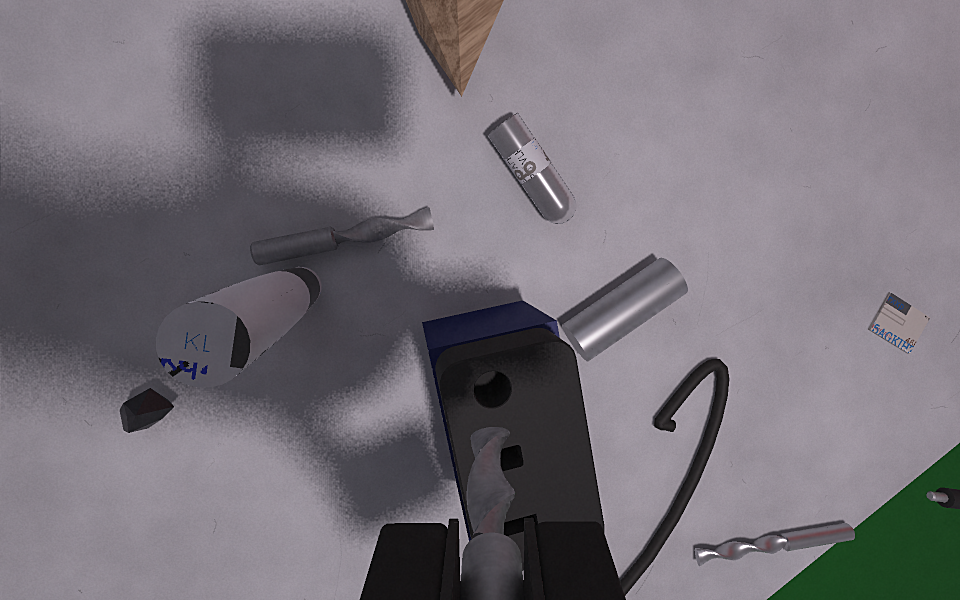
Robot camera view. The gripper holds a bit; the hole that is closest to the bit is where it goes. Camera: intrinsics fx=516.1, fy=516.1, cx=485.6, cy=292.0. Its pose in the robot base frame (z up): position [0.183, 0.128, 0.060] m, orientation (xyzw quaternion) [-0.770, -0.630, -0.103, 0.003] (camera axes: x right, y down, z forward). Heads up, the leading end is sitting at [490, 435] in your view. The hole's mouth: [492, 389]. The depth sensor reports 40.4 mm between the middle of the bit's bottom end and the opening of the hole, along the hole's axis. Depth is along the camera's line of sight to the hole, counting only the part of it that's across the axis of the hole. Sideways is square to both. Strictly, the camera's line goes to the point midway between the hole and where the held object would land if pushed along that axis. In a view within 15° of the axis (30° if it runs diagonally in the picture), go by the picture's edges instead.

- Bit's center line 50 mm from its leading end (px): [491, 575]
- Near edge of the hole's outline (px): [484, 373]
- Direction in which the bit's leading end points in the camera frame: [0.00, -0.22, 0.98]
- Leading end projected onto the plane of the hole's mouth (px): [470, 389]
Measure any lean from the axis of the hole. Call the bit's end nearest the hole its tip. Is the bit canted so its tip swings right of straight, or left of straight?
Right
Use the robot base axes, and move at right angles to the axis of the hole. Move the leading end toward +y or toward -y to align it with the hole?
+y
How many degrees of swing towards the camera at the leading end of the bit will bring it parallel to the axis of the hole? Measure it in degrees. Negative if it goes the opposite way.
-1
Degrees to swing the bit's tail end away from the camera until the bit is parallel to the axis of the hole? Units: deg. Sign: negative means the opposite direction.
-1
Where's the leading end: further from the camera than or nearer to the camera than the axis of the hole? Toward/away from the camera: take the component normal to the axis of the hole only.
Nearer
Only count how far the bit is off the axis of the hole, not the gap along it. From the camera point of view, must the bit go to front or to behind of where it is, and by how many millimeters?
To behind, 3.9 mm
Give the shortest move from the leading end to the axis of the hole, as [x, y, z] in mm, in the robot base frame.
[2.0, 7.6, 0.0]
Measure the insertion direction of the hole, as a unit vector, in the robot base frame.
[0.00, 0.00, -1.00]
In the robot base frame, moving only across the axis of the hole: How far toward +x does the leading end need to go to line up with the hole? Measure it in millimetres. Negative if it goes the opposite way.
2.0
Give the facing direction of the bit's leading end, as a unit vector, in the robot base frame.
[-0.06, 0.18, -0.98]
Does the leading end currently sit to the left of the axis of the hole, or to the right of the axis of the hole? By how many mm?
Left, 6.8 mm
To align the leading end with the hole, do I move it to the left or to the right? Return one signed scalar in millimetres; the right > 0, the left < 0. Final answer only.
6.8
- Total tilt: 11 deg
